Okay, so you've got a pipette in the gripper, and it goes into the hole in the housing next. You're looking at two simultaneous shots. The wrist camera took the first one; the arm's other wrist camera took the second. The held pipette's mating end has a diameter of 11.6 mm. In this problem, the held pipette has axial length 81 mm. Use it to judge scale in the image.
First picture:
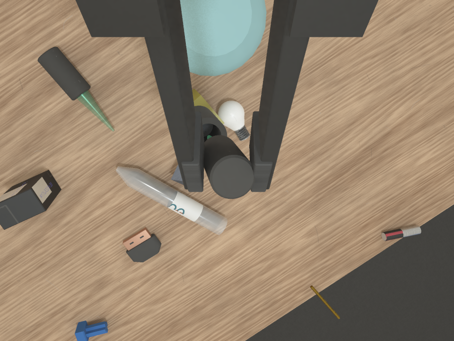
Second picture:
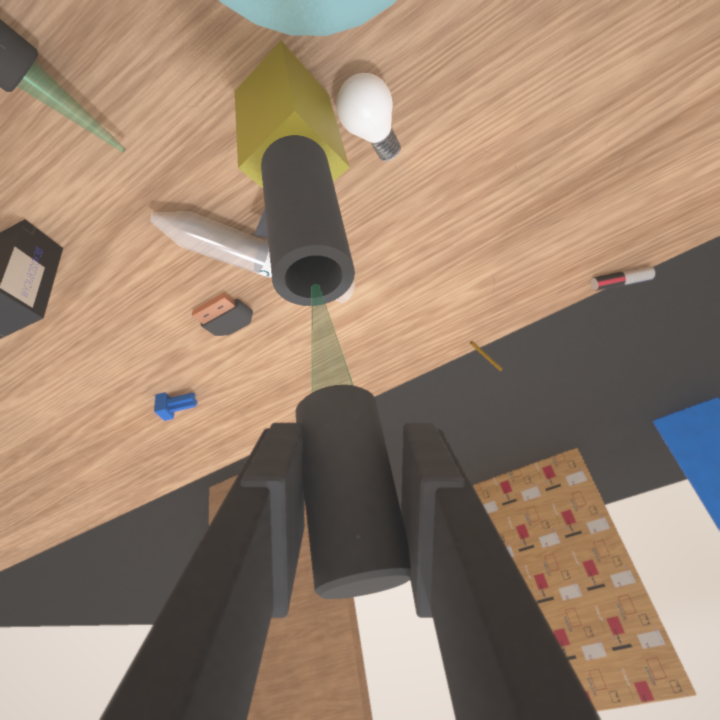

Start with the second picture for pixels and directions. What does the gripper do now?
It's lined up and straight, so guide it straight in.
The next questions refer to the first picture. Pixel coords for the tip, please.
(209, 136)
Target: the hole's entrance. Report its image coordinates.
(208, 137)
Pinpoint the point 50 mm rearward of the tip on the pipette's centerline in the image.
(221, 158)
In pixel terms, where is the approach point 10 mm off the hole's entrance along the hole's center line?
(210, 140)
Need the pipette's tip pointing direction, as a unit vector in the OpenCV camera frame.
[-0.17, -0.30, 0.94]
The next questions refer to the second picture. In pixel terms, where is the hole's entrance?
(314, 277)
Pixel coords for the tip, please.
(315, 286)
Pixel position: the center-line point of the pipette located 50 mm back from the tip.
(341, 441)
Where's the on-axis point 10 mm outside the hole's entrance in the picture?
(318, 302)
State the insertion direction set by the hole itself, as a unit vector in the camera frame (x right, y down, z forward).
[-0.18, -0.80, 0.57]
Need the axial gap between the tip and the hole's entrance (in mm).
5 mm
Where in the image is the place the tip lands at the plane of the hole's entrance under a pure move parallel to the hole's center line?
(313, 275)
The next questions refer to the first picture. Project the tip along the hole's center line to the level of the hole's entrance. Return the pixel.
(208, 135)
